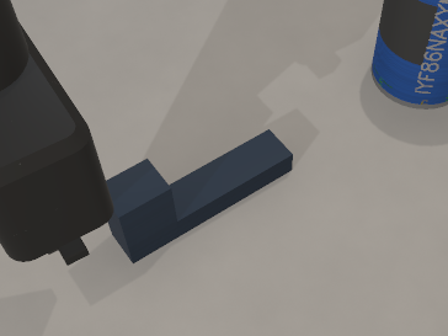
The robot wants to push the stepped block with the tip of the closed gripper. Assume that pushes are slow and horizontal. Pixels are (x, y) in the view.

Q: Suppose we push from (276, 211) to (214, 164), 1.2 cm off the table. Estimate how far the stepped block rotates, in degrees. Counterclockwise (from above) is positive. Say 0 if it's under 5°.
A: 31
